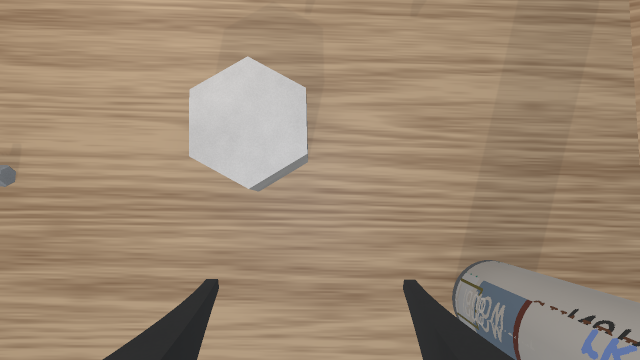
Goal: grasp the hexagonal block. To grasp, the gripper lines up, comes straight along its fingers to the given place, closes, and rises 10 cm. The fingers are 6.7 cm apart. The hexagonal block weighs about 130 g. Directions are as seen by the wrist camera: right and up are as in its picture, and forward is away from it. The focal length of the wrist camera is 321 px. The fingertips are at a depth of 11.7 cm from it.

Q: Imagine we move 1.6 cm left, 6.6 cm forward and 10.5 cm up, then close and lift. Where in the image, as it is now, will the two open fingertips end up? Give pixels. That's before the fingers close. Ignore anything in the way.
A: [227, 60] and [345, 62]

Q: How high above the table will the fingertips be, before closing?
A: 4.7 cm

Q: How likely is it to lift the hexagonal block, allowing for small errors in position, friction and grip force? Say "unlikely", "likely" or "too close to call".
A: unlikely

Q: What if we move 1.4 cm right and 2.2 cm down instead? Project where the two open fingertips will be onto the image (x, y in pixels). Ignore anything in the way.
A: [257, 345] and [442, 344]

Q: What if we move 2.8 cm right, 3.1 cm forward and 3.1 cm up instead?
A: [300, 193] and [445, 195]

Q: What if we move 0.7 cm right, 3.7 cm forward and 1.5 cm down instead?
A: [257, 289] and [397, 289]
